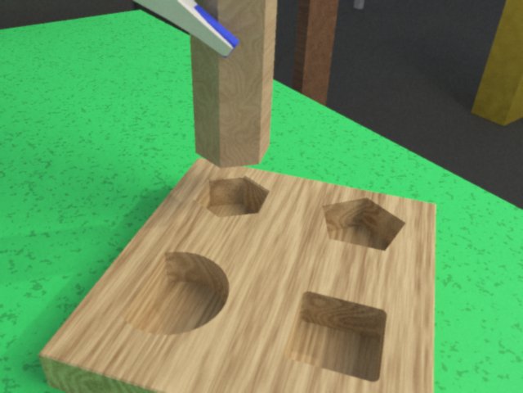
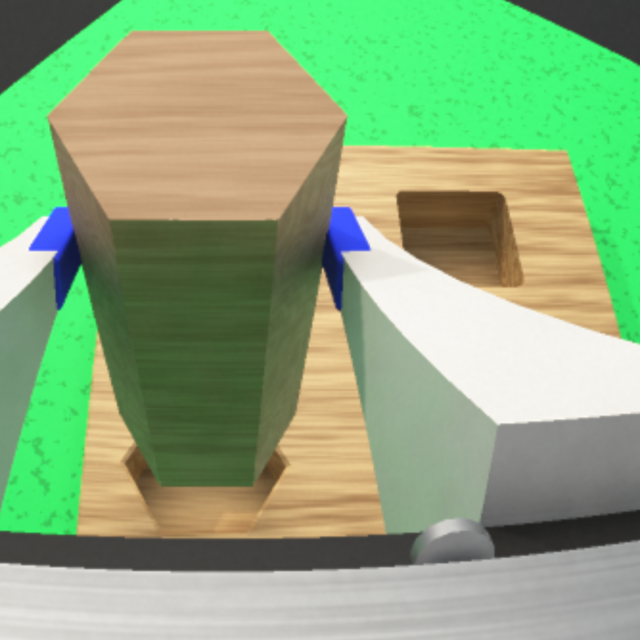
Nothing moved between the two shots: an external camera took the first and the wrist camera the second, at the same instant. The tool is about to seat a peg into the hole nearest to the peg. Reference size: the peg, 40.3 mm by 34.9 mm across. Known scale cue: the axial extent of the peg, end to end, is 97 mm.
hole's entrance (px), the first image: (232,194)
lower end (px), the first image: (233,149)
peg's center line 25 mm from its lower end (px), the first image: (233,106)
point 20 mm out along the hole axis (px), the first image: (232,165)
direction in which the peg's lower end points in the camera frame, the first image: [-0.04, 0.81, 0.58]
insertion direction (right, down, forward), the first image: [-0.04, 0.81, 0.58]
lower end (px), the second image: (207,415)
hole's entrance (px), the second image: (205,464)
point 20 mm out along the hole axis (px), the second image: (203,435)
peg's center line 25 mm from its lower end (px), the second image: (205,365)
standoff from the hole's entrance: 31 mm
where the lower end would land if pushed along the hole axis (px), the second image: (209,461)
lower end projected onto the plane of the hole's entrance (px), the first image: (232,196)
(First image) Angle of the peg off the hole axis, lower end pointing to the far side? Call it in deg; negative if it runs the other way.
0.0
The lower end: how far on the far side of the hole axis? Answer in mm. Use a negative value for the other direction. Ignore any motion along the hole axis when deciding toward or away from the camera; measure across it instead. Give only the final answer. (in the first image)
-1
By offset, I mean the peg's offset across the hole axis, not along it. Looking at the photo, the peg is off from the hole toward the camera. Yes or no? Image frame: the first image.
Yes
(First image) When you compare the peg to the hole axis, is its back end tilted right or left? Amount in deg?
0.0°
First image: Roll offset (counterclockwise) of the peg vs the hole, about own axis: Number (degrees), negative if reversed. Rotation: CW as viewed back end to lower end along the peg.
+1.0
